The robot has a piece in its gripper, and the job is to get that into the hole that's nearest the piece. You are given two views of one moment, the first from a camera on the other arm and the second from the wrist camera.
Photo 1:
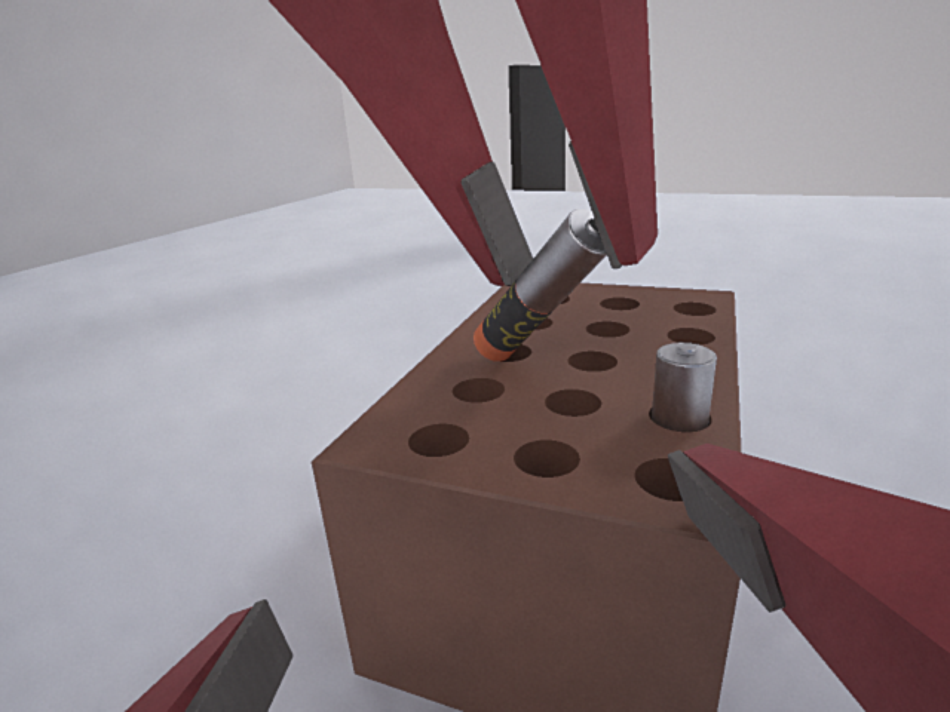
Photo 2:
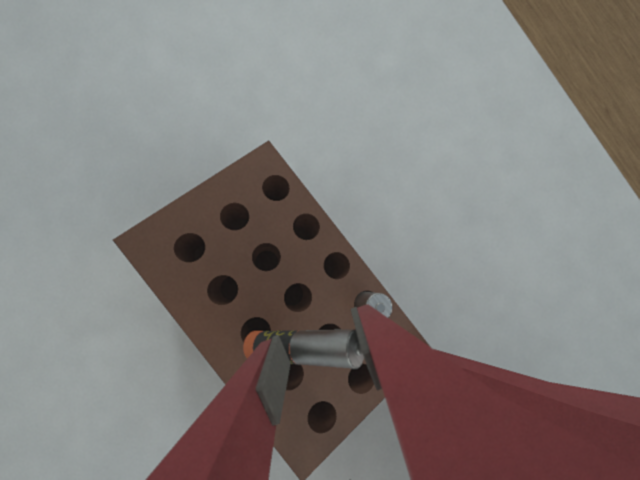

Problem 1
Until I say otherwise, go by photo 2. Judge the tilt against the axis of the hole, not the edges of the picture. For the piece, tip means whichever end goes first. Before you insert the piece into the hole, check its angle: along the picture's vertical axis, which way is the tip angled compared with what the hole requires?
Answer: Down

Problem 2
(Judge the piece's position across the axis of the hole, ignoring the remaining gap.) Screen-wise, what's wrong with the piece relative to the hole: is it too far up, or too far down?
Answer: It's too far down on the screen.

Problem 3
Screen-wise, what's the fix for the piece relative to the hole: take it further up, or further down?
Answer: Take it further up on the screen.

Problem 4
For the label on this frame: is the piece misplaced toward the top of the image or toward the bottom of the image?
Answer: Bottom

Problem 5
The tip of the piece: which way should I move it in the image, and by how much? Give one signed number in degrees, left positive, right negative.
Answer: -43°

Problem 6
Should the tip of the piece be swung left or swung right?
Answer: It should be swung right.

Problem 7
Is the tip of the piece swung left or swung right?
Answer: It's swung left.
